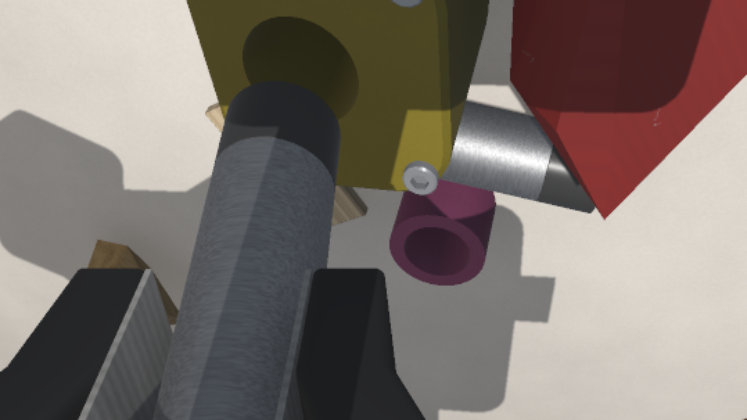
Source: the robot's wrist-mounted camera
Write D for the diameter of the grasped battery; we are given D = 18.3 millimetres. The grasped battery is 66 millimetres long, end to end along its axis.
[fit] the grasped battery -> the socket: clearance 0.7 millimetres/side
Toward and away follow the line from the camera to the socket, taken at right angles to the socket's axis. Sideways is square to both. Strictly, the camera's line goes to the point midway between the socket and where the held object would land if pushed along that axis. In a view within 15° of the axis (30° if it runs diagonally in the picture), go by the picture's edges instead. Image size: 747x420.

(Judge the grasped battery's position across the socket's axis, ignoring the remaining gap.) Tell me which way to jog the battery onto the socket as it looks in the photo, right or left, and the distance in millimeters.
Left, 1.3 millimeters
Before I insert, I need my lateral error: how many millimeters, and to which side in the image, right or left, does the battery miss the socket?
1.3 mm, right
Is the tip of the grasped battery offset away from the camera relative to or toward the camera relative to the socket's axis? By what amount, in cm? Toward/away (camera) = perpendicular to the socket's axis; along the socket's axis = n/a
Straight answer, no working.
away, 0.26 cm
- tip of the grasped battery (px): (284, 129)
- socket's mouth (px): (300, 74)
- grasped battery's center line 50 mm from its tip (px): (240, 386)
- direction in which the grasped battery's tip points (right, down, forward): [0.00, -0.83, 0.55]
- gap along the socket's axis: 1.10 cm
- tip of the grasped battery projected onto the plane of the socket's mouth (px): (302, 89)
